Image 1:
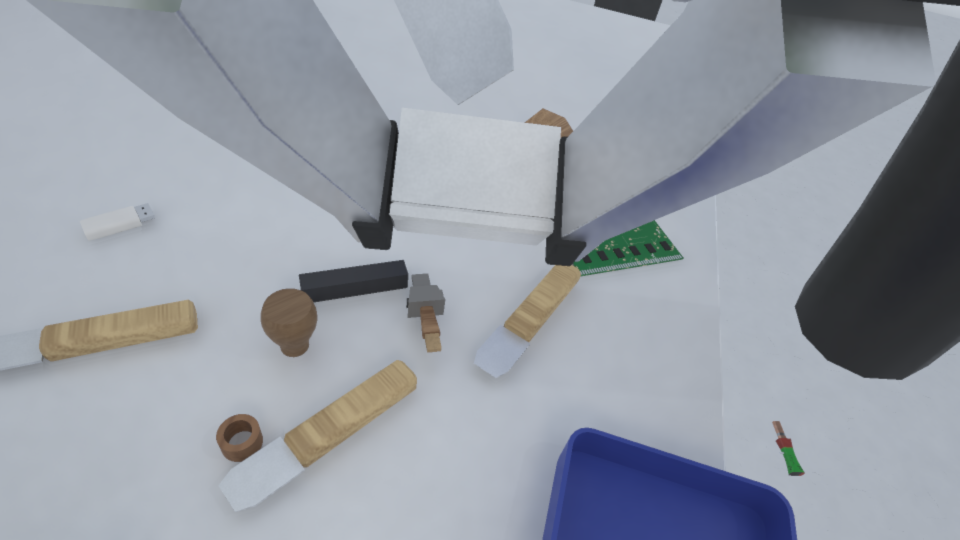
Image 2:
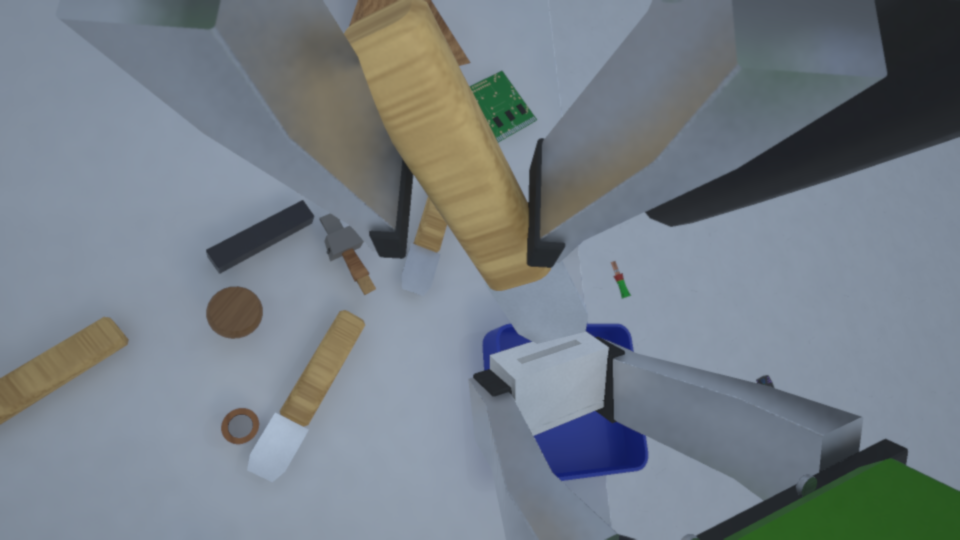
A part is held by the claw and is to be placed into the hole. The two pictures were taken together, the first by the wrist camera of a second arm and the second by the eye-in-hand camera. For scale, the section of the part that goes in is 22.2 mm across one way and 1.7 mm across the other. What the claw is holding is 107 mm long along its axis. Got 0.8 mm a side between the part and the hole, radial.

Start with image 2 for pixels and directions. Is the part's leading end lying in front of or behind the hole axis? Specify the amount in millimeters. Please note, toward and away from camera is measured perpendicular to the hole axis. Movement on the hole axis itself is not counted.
In front, 4.2 mm
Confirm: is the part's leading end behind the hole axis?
No
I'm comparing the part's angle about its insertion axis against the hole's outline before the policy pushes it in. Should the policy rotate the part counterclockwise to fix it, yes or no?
Yes.
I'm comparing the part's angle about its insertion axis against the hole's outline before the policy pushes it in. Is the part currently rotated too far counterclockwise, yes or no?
No.
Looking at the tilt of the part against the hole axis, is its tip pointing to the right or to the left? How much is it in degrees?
Right, 20.0°
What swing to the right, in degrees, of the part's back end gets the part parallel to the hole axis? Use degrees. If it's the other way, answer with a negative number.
20.0
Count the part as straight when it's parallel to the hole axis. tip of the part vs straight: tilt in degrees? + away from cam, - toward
+25.8°
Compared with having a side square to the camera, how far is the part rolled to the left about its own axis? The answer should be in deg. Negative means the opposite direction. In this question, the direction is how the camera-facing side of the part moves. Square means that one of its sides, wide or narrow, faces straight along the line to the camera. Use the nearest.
19.5
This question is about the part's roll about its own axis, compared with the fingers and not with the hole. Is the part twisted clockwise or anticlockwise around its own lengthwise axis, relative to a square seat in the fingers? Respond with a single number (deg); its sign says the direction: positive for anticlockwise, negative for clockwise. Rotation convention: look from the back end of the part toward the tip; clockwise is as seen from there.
1.2
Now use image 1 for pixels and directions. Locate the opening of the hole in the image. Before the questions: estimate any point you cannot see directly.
[479, 130]
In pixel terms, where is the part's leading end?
[484, 87]
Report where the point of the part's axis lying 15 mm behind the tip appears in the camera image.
[457, 27]
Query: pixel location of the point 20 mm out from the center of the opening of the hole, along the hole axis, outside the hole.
[486, 51]
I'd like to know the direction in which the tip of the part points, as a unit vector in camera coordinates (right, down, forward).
[0.43, 0.90, 0.06]
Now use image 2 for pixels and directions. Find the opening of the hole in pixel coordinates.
[549, 351]
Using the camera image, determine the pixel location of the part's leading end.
[560, 336]
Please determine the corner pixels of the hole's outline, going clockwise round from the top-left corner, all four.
[516, 359], [575, 339], [581, 343], [521, 364]
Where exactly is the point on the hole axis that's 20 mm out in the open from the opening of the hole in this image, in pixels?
[551, 296]
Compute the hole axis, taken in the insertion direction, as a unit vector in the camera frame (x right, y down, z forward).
[0.02, 0.91, 0.41]
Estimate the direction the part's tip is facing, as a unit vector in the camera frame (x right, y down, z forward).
[0.41, 0.62, 0.66]
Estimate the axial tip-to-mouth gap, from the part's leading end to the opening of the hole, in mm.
8.2 mm
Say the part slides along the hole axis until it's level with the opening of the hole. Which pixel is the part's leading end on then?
[559, 359]
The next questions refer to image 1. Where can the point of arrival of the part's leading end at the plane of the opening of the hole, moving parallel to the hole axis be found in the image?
[481, 121]
